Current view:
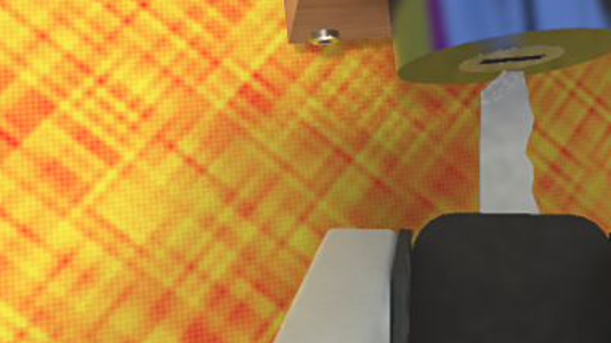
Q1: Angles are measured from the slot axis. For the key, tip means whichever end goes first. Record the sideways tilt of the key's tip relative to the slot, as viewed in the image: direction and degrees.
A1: Right, 8.8°
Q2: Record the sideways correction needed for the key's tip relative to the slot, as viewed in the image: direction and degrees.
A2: Left, 8.8°
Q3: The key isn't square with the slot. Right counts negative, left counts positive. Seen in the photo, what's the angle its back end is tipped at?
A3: 8.8°
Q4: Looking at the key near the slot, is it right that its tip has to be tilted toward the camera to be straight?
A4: Yes
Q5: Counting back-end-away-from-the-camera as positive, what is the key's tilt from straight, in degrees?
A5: -3.7 degrees
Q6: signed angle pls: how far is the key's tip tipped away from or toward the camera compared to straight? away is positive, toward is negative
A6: +3.7°
